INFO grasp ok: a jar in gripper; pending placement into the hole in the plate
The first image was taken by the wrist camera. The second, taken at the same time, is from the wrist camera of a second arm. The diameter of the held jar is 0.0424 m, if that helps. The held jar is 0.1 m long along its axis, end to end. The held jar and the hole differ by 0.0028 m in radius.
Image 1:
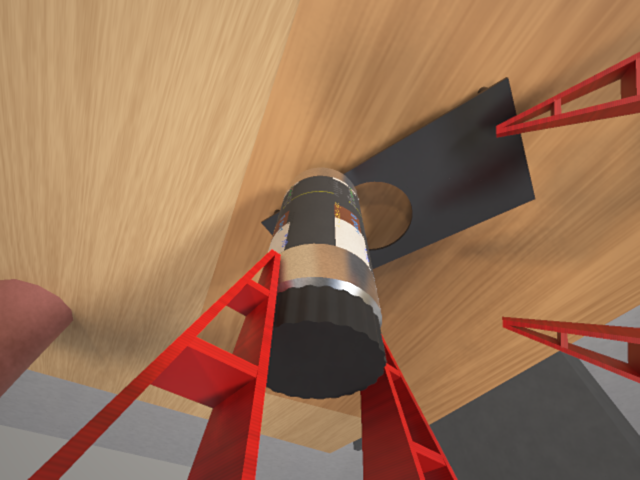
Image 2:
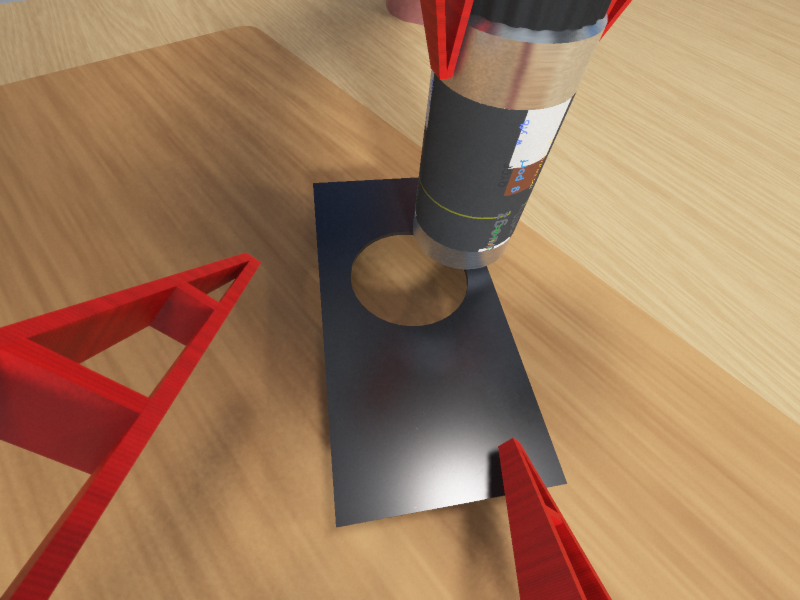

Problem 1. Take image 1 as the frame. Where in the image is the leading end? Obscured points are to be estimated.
[321, 201]
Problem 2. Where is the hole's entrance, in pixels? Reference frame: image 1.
[371, 219]
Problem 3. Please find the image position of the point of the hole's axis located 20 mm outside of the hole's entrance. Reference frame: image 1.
[375, 237]
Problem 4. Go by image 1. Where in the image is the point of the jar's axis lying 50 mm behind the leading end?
[319, 255]
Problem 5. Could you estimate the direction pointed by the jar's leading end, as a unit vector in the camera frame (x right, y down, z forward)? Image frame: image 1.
[0.02, -0.58, 0.81]
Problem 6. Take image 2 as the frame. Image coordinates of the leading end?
[459, 234]
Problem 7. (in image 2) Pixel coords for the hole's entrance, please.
[409, 274]
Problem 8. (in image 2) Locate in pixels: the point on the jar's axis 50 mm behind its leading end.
[487, 132]
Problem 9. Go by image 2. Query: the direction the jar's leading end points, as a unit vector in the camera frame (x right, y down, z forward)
[-0.05, 0.54, 0.84]
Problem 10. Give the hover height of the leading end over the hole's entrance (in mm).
0.6 mm
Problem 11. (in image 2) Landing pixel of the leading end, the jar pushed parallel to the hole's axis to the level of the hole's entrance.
[459, 234]
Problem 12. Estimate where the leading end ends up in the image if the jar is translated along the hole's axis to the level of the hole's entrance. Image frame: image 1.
[321, 201]
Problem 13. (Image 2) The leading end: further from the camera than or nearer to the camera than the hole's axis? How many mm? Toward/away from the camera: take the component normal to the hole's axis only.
Further, 28.0 mm
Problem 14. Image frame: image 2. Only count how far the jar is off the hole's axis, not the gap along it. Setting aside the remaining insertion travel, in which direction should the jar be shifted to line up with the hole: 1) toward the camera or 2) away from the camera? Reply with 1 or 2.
1
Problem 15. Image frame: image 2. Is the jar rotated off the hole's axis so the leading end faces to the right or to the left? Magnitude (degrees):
Right, 1°
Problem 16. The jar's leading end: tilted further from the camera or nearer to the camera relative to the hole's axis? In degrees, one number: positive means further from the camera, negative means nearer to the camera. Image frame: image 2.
+1
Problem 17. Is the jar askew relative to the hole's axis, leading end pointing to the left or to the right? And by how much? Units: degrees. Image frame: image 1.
Left, 1°
